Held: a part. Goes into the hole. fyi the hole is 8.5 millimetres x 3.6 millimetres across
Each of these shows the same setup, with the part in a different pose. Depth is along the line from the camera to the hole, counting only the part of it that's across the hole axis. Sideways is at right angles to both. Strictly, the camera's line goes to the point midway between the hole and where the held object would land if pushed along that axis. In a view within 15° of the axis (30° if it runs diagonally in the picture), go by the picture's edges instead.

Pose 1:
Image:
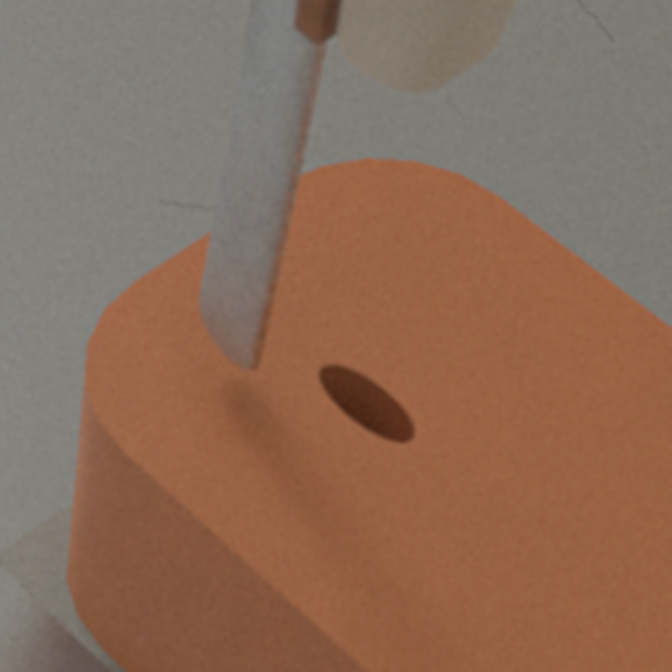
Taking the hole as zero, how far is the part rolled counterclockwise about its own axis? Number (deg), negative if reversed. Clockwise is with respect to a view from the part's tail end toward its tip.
-18
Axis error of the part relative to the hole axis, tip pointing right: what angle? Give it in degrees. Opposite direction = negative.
-1
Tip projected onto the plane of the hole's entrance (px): (223, 371)

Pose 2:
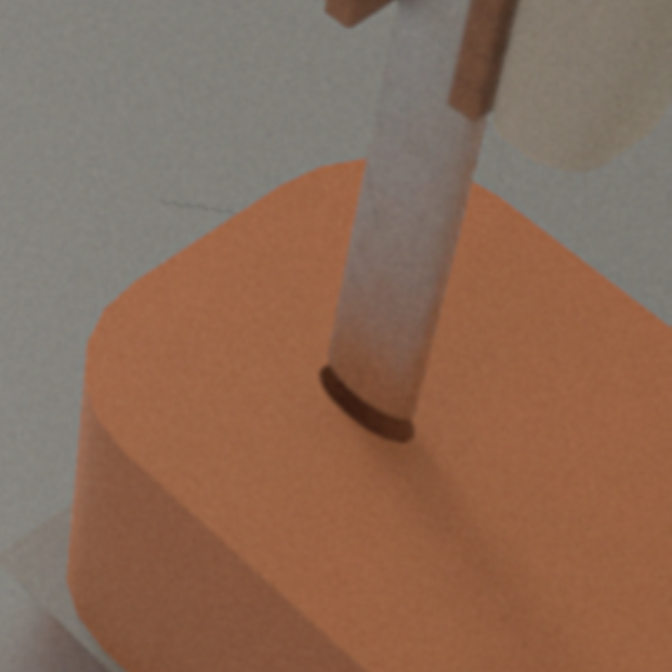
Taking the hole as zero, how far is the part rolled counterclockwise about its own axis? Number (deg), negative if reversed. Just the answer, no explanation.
0
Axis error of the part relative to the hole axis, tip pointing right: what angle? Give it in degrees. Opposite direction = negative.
0
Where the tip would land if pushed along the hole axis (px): (366, 403)

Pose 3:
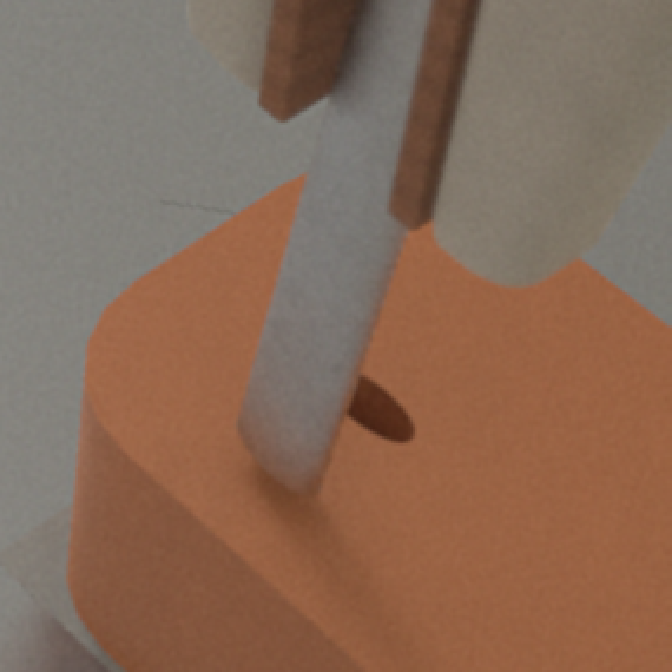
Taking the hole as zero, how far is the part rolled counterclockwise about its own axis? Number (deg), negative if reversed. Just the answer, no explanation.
-2
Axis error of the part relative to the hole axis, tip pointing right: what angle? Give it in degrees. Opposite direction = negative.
-4
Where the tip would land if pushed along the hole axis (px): (274, 475)

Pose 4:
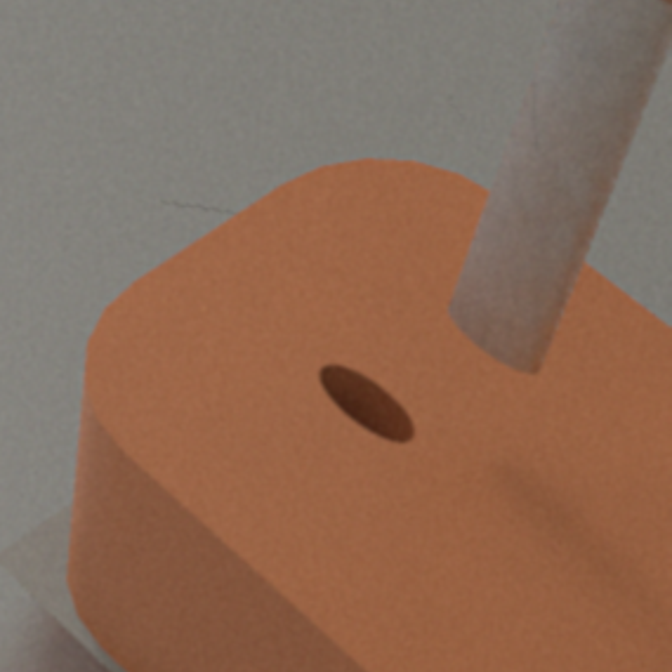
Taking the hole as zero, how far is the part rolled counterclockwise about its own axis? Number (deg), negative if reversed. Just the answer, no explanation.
-1
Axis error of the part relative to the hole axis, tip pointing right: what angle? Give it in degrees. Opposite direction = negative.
-4
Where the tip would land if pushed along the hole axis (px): (473, 412)

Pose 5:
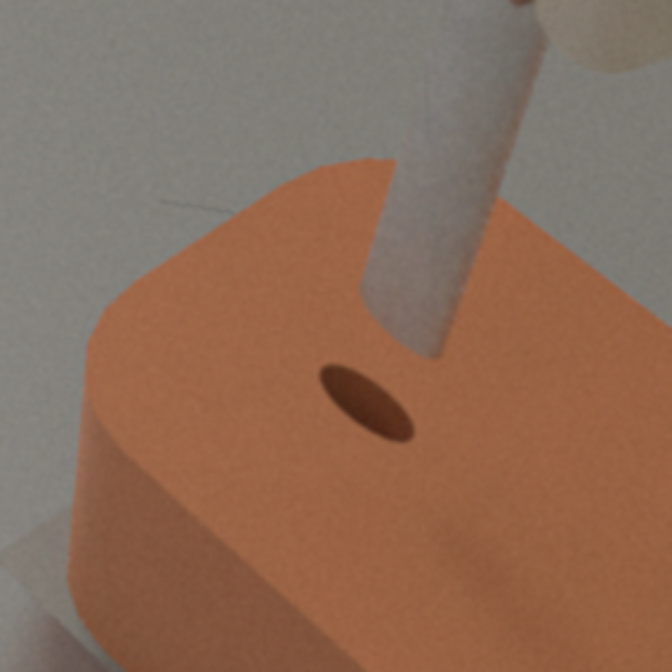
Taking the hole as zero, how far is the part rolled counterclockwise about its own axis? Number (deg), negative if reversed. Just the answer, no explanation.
-6
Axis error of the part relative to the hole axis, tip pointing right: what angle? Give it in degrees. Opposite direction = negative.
-3
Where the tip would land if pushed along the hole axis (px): (376, 424)

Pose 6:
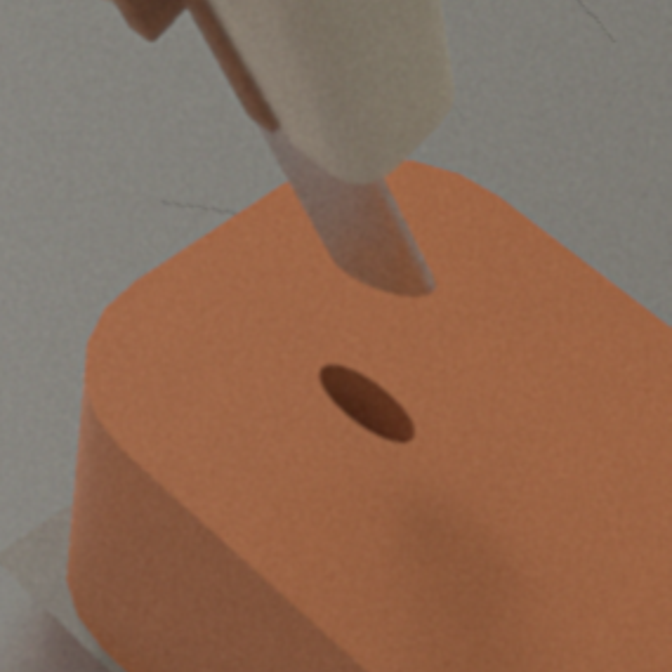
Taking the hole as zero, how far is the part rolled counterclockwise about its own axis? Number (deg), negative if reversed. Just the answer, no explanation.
14
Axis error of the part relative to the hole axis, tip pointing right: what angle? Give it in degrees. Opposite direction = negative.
17
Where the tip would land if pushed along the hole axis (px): (356, 385)

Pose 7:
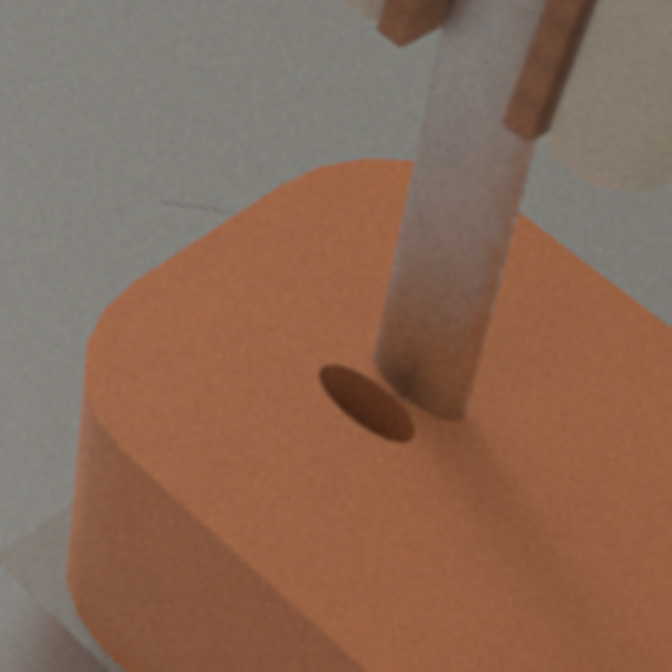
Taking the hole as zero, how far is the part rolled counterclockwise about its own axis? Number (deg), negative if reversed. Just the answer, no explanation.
4
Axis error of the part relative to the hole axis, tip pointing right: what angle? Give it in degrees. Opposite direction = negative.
0
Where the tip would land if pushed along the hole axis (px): (418, 388)

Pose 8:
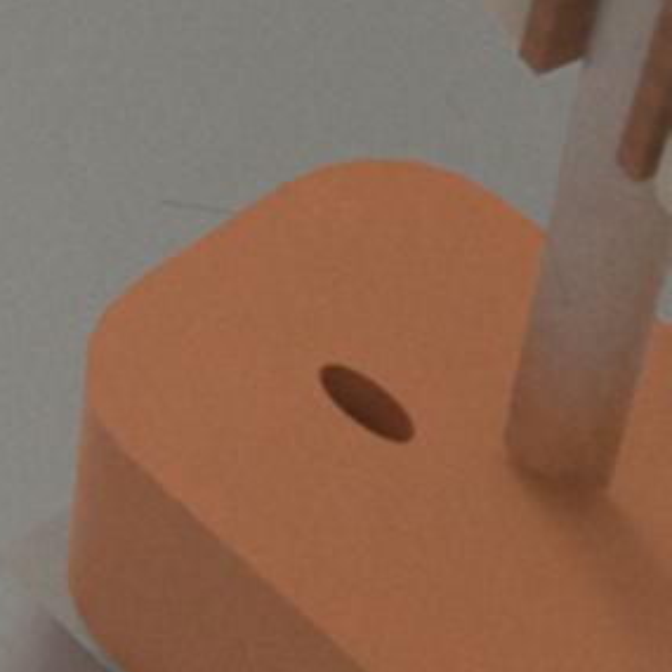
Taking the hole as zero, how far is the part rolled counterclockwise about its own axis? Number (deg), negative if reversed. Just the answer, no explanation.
15
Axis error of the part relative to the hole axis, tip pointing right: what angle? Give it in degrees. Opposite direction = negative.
3
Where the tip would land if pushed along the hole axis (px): (552, 471)
